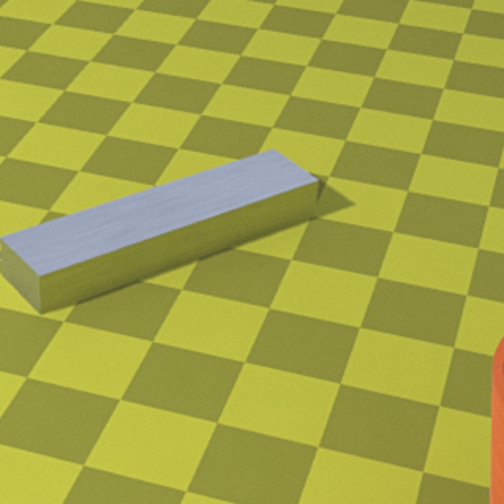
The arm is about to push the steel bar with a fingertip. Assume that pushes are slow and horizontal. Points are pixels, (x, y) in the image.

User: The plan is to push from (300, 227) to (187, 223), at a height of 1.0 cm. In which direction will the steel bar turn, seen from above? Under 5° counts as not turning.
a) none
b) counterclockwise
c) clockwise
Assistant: b
